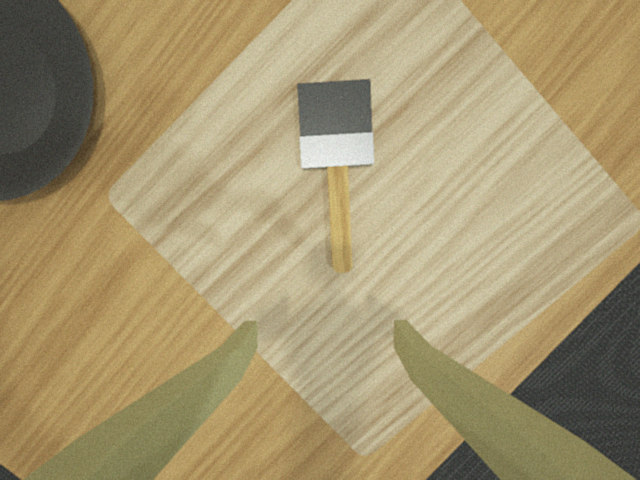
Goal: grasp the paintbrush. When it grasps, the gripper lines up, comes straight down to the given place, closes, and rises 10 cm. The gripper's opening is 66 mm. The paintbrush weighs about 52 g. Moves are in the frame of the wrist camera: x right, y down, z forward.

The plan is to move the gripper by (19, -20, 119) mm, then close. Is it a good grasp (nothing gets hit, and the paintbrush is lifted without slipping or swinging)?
Yes.

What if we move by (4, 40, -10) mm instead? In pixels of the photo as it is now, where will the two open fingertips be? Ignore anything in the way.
(262, 432) and (409, 432)

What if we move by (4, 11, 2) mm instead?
(266, 356) and (401, 356)

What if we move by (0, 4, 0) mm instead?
(257, 343) and (393, 342)
